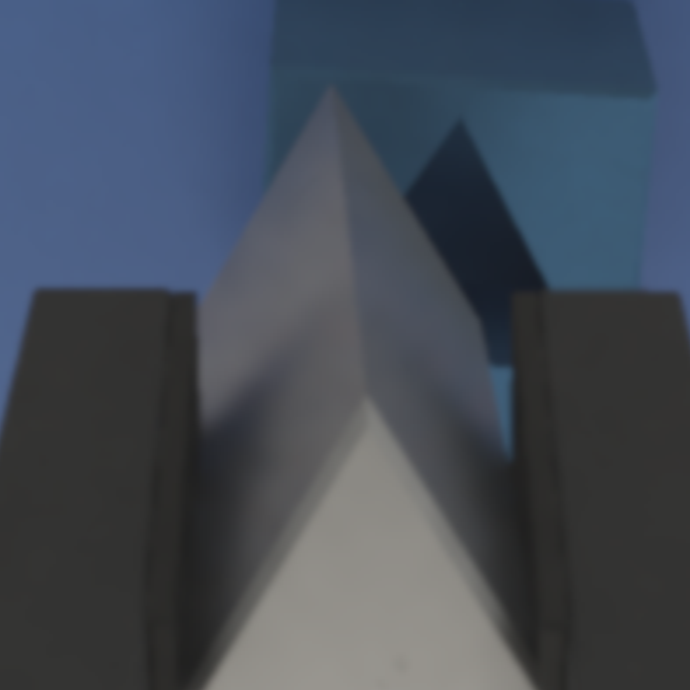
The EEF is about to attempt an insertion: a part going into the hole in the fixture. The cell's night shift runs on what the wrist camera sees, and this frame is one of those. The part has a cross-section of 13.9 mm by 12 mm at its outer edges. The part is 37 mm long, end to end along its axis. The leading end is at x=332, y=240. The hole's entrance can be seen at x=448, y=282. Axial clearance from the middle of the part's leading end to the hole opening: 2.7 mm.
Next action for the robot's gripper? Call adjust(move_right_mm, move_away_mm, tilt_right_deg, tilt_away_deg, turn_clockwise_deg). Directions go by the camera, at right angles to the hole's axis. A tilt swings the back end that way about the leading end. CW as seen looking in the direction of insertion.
adjust(5.5, 3.3, -2, 1, 4)
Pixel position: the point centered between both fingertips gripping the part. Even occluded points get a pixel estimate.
x=354, y=383
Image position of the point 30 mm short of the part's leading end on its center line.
x=359, y=520
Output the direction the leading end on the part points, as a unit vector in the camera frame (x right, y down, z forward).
[0.04, -0.24, 0.97]
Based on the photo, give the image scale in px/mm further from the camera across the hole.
19.2
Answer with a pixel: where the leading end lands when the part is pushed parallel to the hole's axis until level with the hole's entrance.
x=332, y=219
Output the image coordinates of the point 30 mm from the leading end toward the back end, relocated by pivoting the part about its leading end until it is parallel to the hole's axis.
x=326, y=535
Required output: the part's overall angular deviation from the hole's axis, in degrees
2.7 deg
